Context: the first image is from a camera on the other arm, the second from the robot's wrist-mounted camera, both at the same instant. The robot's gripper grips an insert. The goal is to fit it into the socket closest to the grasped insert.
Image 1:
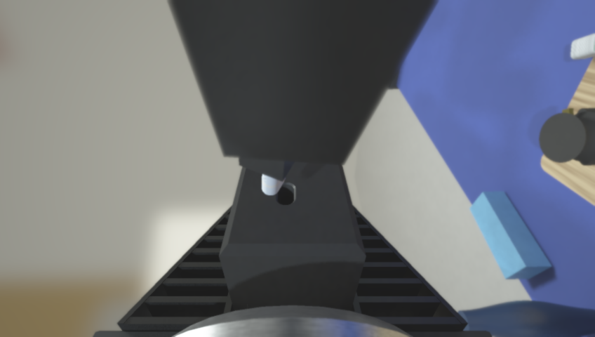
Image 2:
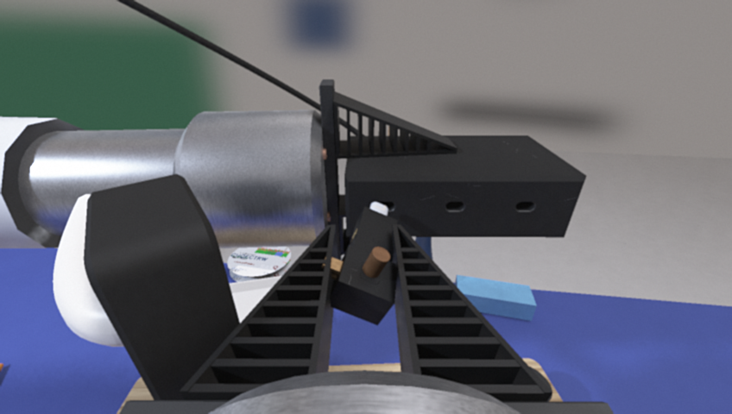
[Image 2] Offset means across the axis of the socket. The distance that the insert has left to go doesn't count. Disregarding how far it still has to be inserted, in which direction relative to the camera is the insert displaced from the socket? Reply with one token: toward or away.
toward
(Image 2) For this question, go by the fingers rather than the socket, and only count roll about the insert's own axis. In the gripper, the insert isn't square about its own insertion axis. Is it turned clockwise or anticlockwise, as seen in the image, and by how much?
clockwise, 22°
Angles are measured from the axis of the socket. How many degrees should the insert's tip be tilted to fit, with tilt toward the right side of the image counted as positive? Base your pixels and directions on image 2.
-9°
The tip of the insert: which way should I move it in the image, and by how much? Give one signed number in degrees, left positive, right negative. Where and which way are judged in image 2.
9°
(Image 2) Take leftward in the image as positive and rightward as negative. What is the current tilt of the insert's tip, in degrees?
-9°
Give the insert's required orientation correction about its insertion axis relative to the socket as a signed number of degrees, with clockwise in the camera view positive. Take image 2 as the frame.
-23°
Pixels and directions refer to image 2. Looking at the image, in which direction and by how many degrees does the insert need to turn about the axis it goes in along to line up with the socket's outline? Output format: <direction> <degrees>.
counterclockwise 23
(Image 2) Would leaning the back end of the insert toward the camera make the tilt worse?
No
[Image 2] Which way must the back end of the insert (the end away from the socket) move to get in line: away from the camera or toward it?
Toward it
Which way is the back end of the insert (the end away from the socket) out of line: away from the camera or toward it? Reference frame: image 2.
Away from the camera
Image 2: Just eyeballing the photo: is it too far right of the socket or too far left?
It's too far left.
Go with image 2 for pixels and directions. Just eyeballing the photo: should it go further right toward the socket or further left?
It should go further right.
